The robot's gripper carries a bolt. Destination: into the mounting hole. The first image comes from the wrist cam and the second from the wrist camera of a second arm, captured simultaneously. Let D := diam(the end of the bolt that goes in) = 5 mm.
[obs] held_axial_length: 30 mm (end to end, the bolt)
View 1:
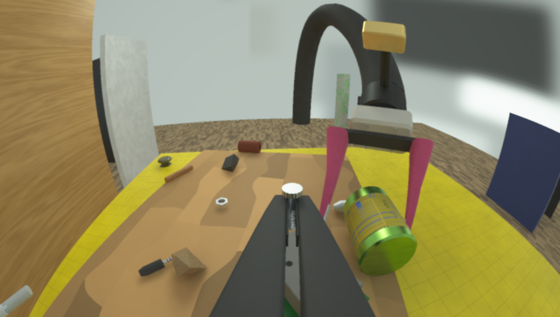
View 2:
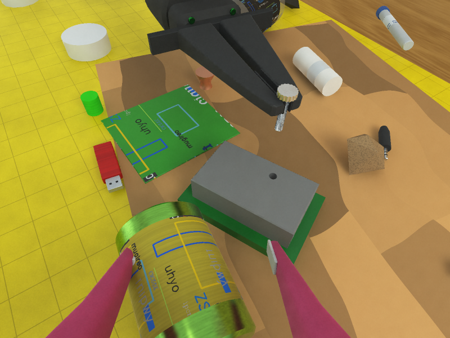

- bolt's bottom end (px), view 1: (291, 227)
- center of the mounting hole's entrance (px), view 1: (289, 263)
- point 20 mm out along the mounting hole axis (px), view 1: (289, 247)
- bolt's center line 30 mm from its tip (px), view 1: (292, 188)
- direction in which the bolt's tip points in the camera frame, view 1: [0.00, 0.93, 0.38]
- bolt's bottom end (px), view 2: (278, 128)
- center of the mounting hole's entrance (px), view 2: (272, 176)
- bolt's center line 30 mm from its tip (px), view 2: (287, 90)
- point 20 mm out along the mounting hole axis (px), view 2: (277, 158)
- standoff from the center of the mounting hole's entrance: 44.7 mm
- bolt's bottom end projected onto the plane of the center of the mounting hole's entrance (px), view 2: (268, 171)
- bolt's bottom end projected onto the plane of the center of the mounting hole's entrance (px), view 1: (289, 268)
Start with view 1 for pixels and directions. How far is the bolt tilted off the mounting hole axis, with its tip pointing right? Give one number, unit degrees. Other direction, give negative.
0
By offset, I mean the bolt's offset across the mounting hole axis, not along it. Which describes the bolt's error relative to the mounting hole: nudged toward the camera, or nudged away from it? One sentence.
It's nudged toward the camera.
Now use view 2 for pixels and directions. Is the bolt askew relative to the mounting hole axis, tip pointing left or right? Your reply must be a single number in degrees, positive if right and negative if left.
-1
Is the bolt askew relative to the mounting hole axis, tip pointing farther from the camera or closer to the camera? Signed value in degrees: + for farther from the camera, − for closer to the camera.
0
